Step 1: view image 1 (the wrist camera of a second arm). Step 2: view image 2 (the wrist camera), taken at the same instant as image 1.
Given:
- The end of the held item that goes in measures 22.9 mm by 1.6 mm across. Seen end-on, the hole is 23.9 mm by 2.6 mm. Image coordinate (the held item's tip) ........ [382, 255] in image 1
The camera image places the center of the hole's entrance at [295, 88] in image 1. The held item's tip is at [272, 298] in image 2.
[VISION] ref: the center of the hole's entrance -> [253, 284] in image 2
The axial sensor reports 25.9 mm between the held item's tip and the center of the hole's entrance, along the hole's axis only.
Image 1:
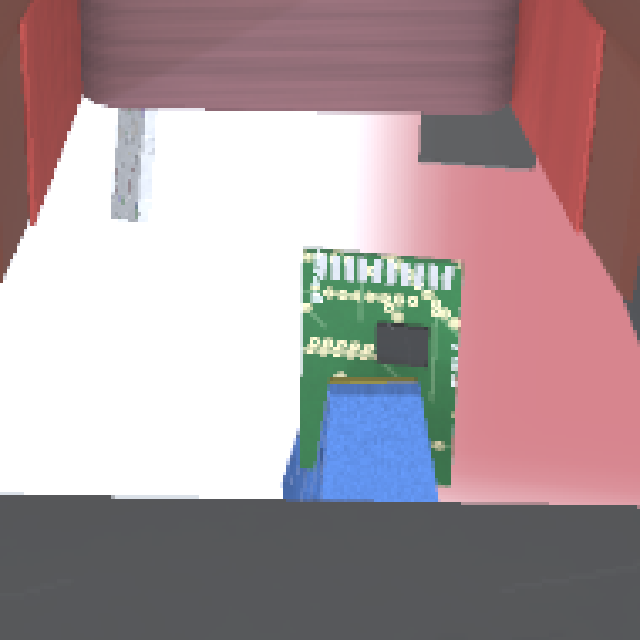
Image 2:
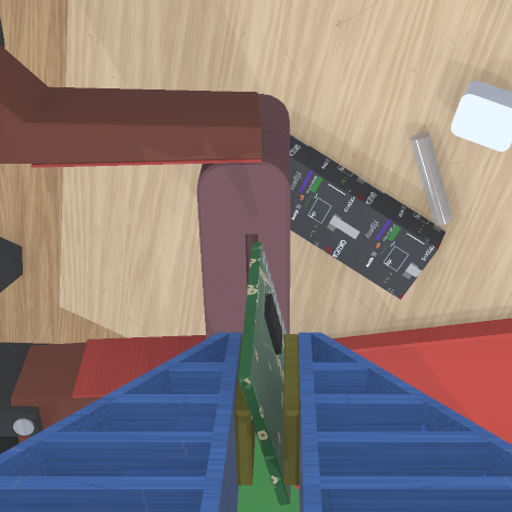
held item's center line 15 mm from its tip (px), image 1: [378, 350]
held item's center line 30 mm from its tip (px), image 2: [267, 413]
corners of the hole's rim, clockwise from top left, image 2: [245, 234], [258, 234], [260, 330], [248, 330]
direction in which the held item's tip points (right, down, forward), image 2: [0.01, -0.48, 0.88]
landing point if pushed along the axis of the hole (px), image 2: [274, 228]
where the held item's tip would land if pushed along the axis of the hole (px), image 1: [391, 80]
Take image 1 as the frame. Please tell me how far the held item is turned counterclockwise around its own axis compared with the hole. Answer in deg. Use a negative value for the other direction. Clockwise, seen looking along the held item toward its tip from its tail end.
13
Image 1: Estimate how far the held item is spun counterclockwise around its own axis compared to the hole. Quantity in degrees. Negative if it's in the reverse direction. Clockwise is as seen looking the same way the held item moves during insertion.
13
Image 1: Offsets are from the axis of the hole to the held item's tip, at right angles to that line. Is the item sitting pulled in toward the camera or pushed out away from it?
Pushed out away from the camera, 5.7 mm.
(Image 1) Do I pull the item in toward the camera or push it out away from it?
Pull it in toward the camera, 5.7 mm.
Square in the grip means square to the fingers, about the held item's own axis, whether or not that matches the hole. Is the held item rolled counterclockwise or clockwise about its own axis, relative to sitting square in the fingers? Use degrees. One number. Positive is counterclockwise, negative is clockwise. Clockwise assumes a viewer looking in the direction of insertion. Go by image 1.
13
